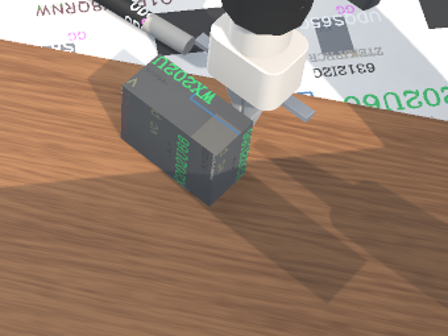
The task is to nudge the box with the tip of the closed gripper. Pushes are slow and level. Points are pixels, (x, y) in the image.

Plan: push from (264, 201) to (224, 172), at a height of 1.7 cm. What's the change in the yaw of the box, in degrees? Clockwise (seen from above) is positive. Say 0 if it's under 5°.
0
